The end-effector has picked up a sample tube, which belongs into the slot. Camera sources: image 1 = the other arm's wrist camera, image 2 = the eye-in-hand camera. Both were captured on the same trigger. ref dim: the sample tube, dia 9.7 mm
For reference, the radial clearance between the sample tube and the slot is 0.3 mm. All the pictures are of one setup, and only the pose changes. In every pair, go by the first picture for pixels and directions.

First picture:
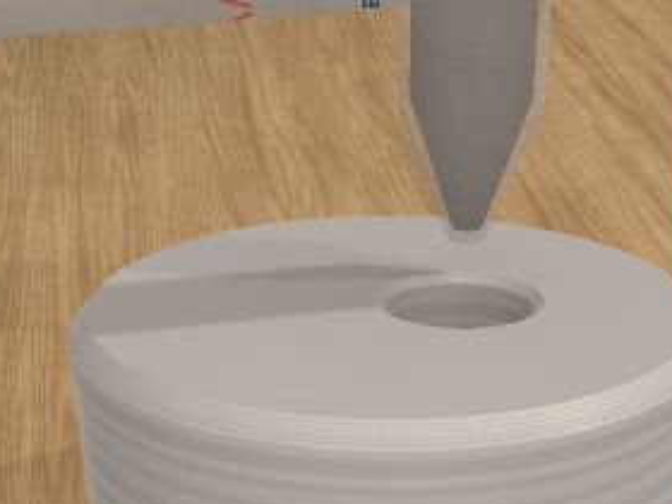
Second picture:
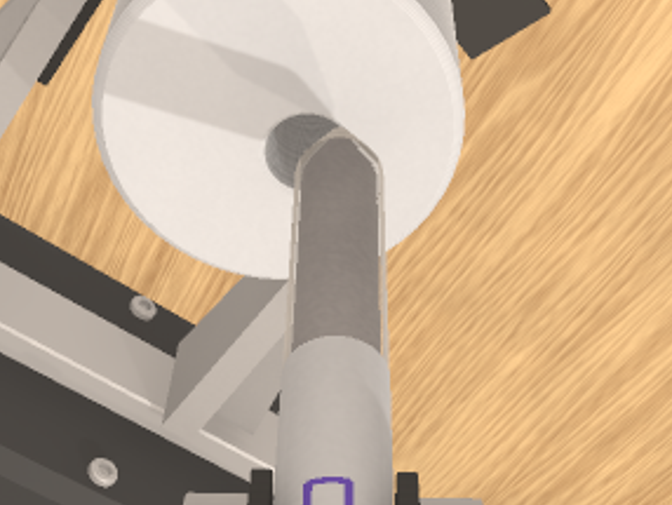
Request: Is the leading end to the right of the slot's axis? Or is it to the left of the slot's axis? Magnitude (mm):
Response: 0.4 mm right
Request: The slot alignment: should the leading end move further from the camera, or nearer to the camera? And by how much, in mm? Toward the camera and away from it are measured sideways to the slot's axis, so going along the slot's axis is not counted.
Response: 5.5 mm nearer

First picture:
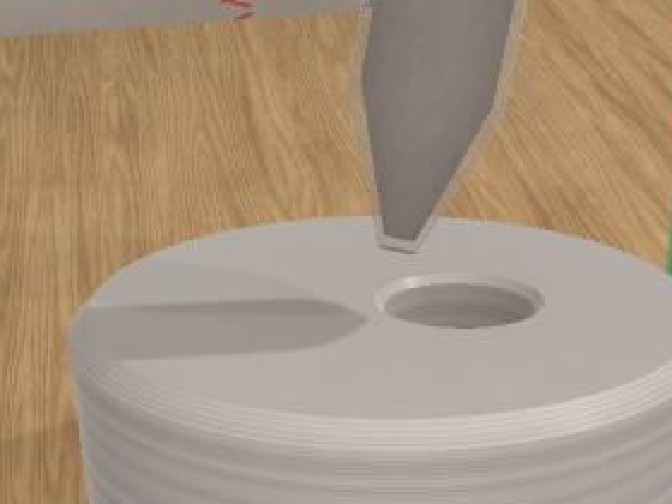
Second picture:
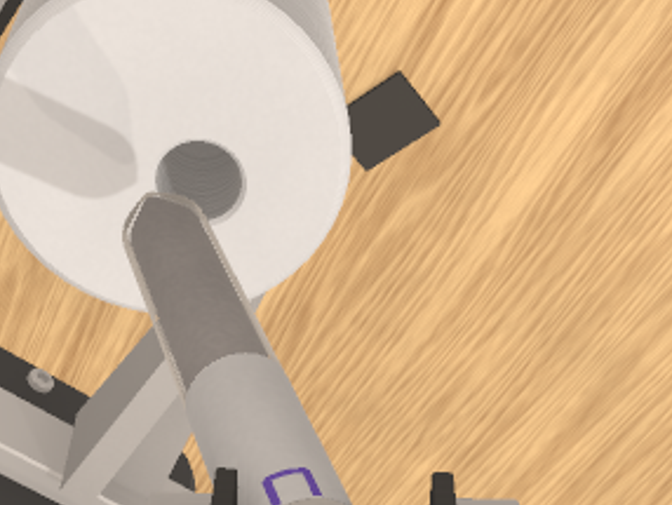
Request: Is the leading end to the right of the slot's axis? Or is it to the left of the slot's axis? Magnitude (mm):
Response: 4.1 mm left
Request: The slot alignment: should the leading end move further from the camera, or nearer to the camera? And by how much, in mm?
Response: 3.4 mm further

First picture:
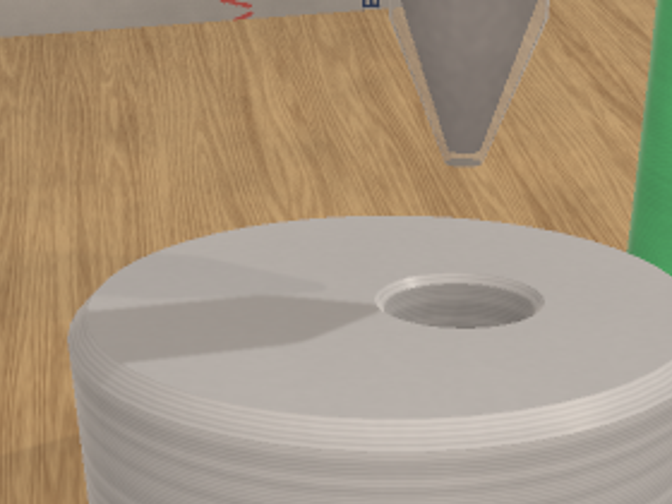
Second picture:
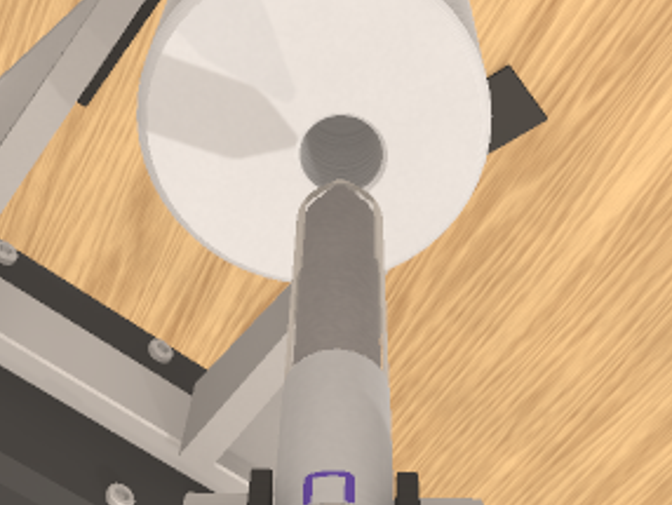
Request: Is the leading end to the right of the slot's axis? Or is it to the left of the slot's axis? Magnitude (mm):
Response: 0.0 mm
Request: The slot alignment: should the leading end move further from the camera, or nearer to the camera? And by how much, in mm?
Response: 0.0 mm

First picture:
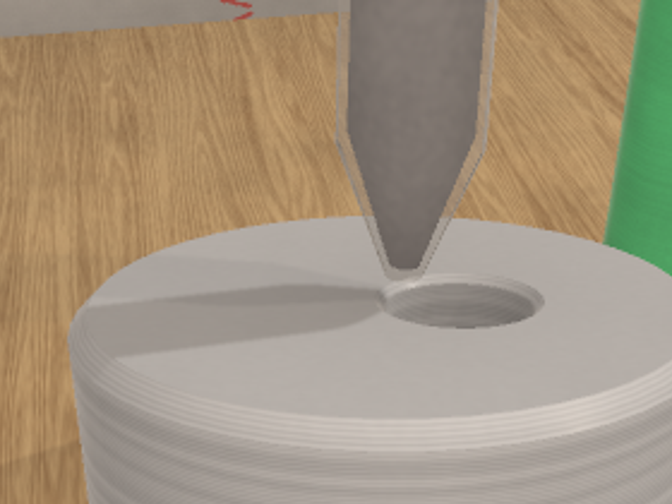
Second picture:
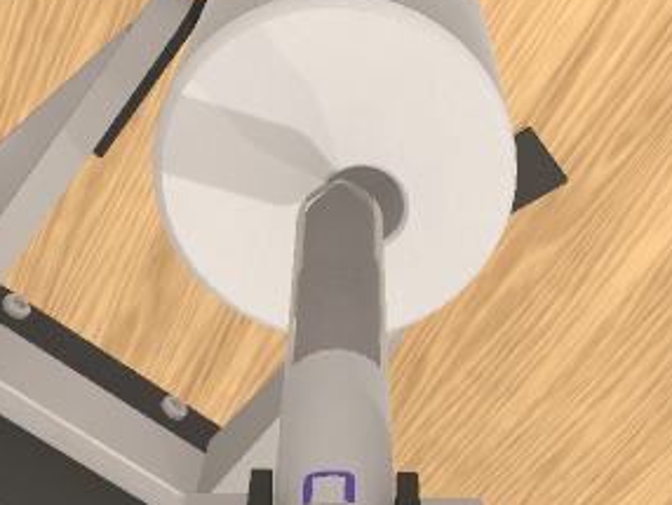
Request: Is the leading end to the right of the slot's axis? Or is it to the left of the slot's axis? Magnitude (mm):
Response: 3.8 mm left
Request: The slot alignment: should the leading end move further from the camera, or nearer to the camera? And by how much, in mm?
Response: 0.7 mm nearer

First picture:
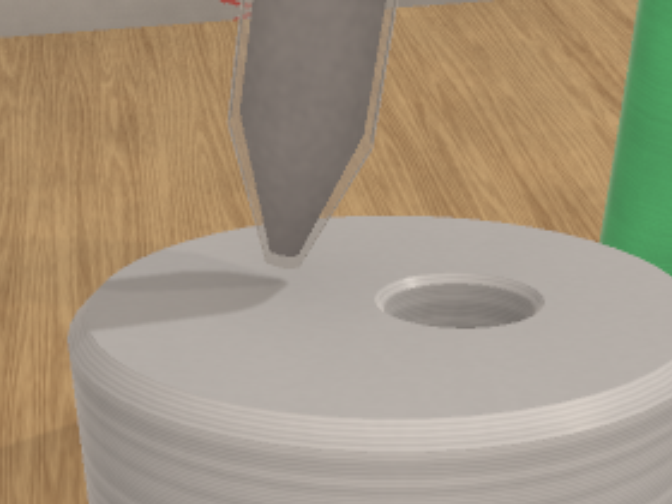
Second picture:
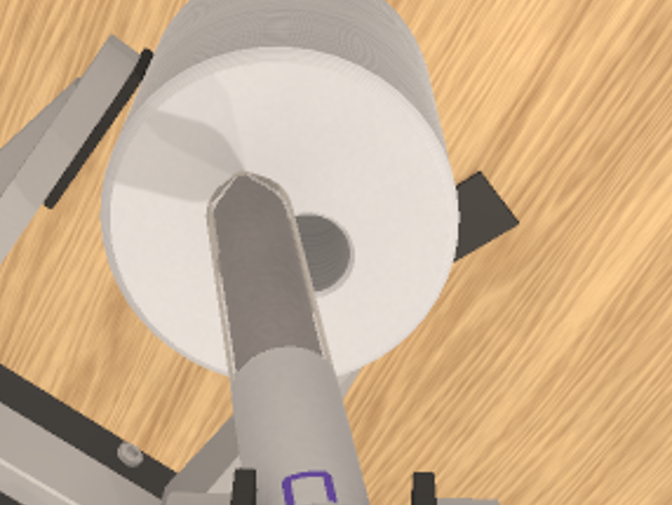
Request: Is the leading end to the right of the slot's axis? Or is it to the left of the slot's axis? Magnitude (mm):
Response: 12.1 mm left
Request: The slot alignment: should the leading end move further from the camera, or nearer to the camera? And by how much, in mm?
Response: 3.7 mm nearer
